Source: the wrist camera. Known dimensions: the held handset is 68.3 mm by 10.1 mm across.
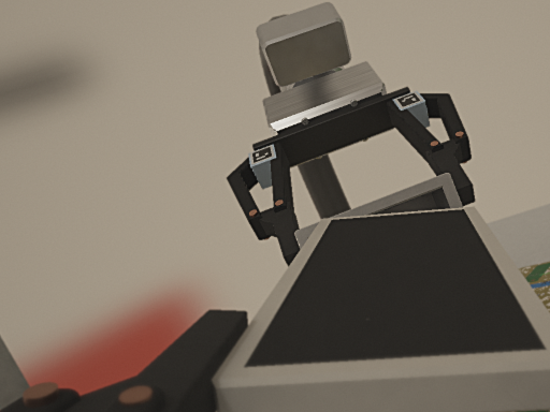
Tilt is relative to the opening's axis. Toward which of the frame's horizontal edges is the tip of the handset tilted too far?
Toward the top edge
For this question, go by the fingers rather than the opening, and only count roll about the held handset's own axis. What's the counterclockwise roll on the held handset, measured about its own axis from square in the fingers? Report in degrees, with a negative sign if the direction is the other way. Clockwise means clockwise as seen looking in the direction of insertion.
6
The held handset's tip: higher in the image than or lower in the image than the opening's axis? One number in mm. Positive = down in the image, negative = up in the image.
0.1
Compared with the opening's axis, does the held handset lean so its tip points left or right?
right
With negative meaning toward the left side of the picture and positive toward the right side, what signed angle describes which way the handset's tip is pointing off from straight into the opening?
+5°
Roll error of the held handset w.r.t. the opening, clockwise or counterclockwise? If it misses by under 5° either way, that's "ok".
clockwise
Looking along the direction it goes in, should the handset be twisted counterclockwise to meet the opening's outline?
Yes.
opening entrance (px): [380, 223]
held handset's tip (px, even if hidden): [398, 223]
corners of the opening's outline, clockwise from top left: [309, 238], [442, 187], [451, 208], [317, 260]
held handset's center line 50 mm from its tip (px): [397, 256]
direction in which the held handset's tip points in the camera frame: [0.05, -0.22, 0.97]
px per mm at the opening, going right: 2.1
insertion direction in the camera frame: [-0.05, 0.04, 1.00]
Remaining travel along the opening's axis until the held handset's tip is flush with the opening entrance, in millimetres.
Hard to tell when looking along the axis: roughly 5 to 30 mm. A side view would settle it.
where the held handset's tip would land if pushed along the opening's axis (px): [394, 223]
